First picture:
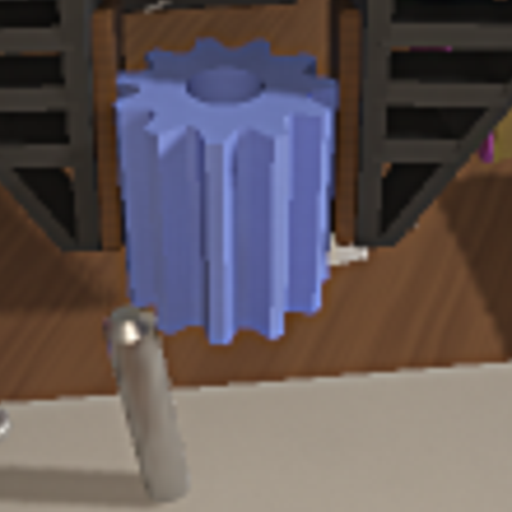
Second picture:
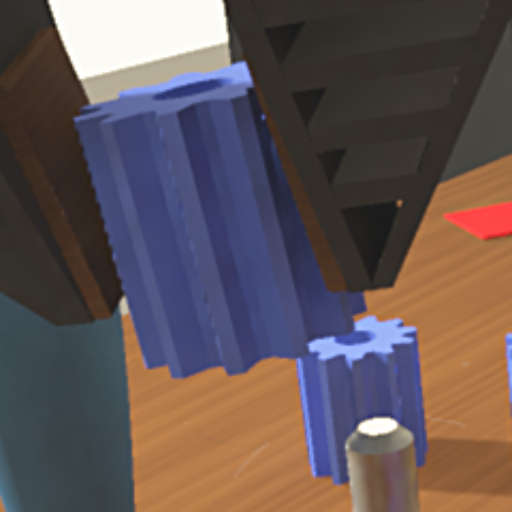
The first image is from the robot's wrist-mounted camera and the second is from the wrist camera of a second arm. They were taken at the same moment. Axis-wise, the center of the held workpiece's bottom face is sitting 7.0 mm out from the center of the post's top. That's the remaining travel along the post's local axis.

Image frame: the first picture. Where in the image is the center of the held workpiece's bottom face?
(227, 279)
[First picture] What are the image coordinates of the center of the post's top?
(126, 314)
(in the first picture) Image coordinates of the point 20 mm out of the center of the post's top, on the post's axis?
(90, 162)
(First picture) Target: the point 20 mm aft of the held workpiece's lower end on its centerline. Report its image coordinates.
(225, 107)
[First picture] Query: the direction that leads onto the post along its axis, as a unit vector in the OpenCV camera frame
[0.09, 0.72, 0.69]
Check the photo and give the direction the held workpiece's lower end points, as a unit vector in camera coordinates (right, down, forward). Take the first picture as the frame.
[-0.02, 0.74, 0.68]
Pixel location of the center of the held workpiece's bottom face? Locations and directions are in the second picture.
(256, 333)
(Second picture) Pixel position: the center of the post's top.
(377, 426)
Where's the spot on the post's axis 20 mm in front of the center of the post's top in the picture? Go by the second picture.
(353, 201)
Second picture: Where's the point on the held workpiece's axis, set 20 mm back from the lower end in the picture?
(199, 114)
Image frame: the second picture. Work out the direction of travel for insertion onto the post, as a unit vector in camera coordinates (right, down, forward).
[0.09, 0.92, 0.38]
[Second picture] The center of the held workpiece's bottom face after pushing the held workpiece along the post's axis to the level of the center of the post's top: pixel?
(265, 404)
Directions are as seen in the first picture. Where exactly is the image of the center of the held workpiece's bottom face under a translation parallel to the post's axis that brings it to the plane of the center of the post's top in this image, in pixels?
(235, 330)
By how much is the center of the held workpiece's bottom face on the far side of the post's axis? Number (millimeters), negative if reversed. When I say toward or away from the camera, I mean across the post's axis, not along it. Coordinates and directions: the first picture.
-6.1
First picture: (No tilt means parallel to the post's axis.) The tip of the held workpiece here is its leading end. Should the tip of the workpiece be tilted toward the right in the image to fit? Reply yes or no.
yes
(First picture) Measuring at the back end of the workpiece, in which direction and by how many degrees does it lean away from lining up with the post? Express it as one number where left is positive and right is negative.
-6°
